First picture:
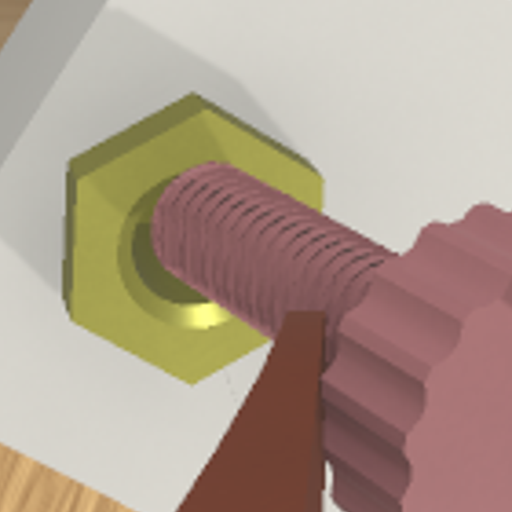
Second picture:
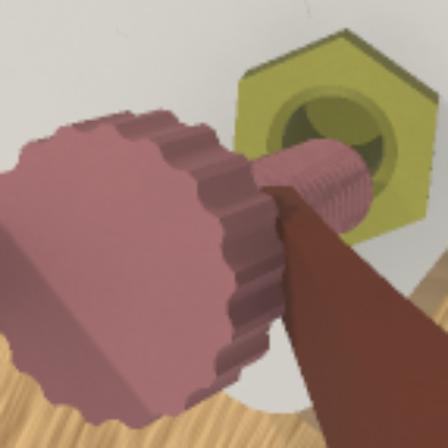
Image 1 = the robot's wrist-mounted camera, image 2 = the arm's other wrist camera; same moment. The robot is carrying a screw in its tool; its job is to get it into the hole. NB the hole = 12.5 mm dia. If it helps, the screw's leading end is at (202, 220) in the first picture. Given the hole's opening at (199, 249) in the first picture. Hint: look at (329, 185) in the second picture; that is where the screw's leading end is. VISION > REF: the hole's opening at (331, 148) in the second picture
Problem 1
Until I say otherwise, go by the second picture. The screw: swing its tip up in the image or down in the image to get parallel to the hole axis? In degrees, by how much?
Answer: up, 3 degrees

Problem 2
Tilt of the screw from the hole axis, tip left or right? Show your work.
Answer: Tip at (329, 185)
50 mm back along its center line: (112, 270)
If it were straight, that would be at (280, 323)
The difference has a component of 174.3 px left
At about 10.67 px/mm, that's 174.3 / 10.67 = 16.3 mm
Its tail end leans asin(16.3 / 50) = 19° that way, so its tip points right
Answer: right

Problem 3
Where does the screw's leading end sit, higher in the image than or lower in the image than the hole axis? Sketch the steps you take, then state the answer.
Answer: Tip at (329, 185), hole at (331, 148)
Gap along the axis ≈ 3.0 mm
Pushed straight in, it lands at (331, 179)
Its miss has a component of 30.8 px down in the image
Scale that way ≈ 7.96 px/mm
Offset = 30.8 / 7.96 = 3.9 mm
Answer: lower
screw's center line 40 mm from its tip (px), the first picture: (458, 372)
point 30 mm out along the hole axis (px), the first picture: (267, 361)
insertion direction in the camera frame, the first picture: [-0.26, -0.20, 0.95]
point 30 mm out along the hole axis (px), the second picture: (306, 214)
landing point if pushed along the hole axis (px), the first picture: (196, 211)
